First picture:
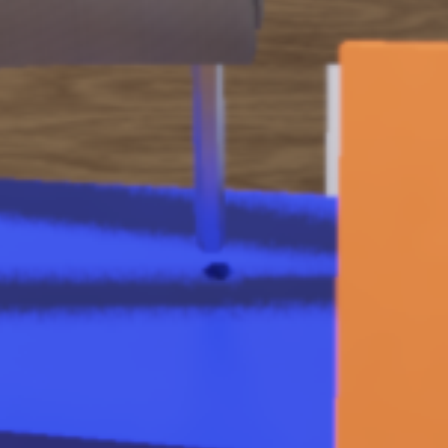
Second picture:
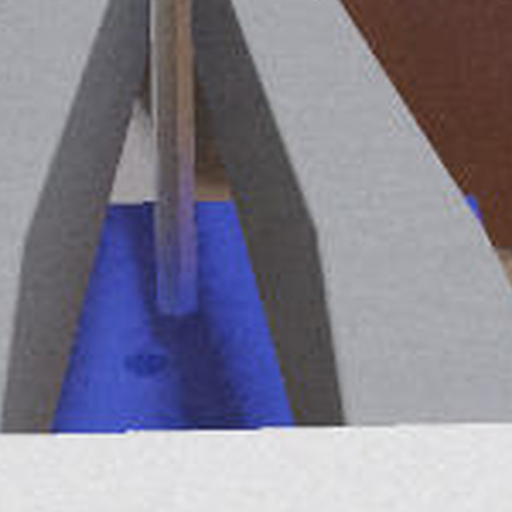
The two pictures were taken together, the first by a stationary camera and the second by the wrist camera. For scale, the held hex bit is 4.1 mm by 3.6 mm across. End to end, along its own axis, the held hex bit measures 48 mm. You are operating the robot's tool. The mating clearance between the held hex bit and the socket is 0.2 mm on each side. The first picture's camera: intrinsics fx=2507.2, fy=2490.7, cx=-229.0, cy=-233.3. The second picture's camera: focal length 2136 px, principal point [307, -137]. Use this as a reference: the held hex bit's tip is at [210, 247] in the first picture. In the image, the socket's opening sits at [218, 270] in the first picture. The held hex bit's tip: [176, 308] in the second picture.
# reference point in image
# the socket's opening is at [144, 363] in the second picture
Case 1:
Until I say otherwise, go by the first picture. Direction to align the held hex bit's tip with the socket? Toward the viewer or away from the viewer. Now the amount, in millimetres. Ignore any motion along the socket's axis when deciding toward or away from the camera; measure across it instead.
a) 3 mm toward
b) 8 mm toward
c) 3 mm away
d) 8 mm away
c

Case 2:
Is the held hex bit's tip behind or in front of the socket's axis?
In front

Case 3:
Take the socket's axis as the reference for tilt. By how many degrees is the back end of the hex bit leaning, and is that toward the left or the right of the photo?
3°, toward the right.

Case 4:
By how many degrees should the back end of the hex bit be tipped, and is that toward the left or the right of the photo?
3°, toward the left.

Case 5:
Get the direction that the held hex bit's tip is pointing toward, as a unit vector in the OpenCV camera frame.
[0.09, 0.91, 0.41]

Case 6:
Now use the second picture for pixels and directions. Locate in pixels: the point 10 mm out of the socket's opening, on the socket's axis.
[143, 276]

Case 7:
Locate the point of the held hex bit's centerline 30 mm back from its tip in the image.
[171, 26]

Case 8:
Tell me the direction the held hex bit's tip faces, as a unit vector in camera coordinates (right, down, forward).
[0.00, 0.96, 0.29]

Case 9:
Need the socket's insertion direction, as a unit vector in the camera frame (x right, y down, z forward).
[-0.01, 0.94, 0.33]

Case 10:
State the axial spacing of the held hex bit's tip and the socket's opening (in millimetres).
6 mm

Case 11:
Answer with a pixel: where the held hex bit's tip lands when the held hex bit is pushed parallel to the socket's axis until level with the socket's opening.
[177, 364]

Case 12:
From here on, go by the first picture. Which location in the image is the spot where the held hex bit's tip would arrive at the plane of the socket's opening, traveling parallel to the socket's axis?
[213, 284]
